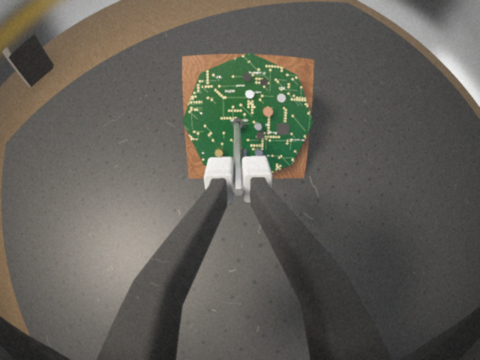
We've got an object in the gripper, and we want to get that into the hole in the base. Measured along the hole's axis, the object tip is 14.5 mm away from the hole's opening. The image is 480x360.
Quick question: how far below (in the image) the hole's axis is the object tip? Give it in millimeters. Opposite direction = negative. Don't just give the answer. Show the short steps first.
Tip at (237, 125), hole at (237, 124)
Gap along the axis ≈ 14.5 mm
Pushed straight in, it lands at (236, 121)
Its miss has a component of 2.3 px up in the image
Scale that way ≈ 1.24 px/mm
Offset = 2.3 / 1.24 = 1.9 mm
Final answer: -1.9
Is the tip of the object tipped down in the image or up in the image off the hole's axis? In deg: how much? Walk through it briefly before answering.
Tip at (237, 125)
50 mm back along its center line: (237, 156)
If it were straight, that would be at (238, 142)
The difference has a component of 14.3 px down in the image
At about 1.97 px/mm, that's 14.3 / 1.97 = 7.3 mm
Its rear end leans asin(7.3 / 50) = 8° that way, so its tip points up in the image
Final answer: 8° up
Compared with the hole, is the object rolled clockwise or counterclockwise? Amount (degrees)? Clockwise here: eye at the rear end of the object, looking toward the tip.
Unclear from this view: probably between 10° clockwise and 35° counterclockwise. I'd look again from closer, or from another side.
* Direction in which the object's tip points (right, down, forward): [-0.01, -0.53, 0.85]
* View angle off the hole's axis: 10°
